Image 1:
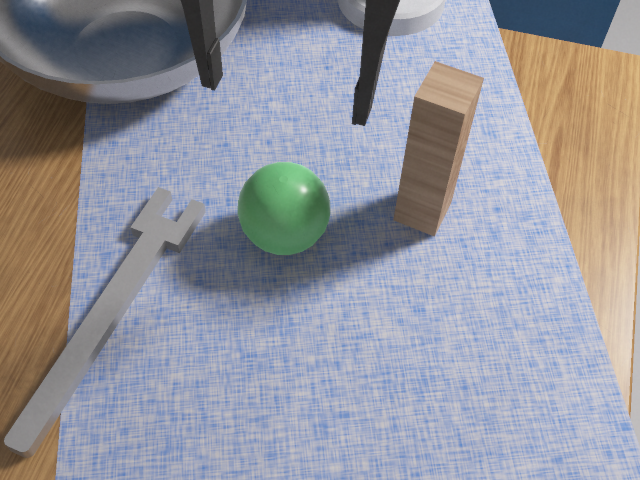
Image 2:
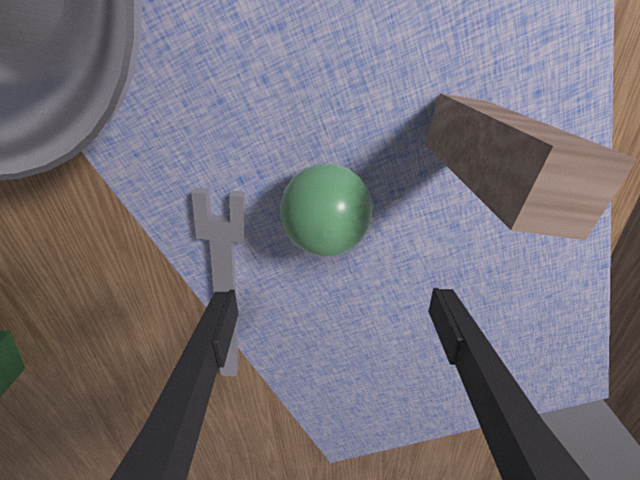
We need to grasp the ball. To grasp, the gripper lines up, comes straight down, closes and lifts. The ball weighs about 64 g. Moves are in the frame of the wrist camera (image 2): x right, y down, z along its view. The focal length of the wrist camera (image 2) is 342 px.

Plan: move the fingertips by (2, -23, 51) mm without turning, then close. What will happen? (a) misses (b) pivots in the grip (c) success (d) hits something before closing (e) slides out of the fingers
a
